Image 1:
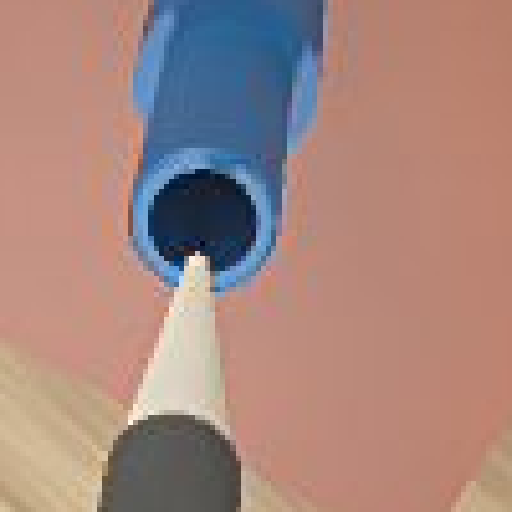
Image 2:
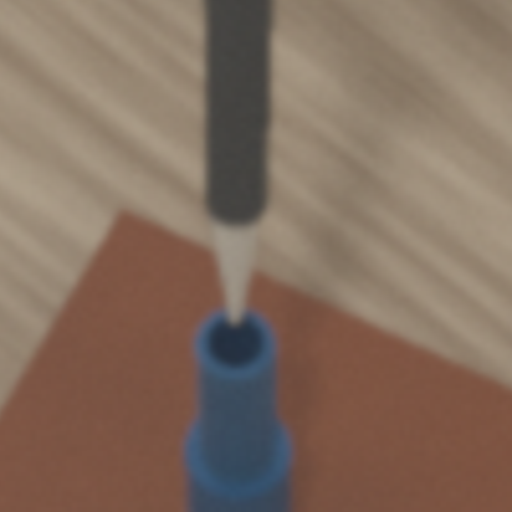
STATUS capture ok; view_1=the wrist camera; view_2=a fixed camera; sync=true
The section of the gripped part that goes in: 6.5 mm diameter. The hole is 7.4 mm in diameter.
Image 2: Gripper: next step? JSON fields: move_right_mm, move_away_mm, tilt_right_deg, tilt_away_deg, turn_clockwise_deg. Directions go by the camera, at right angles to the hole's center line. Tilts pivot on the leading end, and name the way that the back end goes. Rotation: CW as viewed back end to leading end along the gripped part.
{"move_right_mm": 0.0, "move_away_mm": 0.3, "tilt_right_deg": -1, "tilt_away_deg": 1, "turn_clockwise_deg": 0}
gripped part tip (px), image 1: (197, 263)
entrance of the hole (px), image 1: (202, 222)
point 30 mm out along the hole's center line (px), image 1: (175, 392)
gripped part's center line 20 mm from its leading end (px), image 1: (183, 386)
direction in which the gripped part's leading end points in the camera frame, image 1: [0.05, -0.32, 0.94]
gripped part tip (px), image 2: (235, 318)
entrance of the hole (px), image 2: (235, 341)
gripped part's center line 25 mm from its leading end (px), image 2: (236, 227)
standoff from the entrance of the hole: 7.2 mm
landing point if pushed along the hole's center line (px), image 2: (235, 343)
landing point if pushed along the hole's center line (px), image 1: (203, 226)

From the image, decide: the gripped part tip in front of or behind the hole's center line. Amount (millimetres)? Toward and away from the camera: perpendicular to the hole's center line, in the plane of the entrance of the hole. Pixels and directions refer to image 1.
behind, 0.3 mm
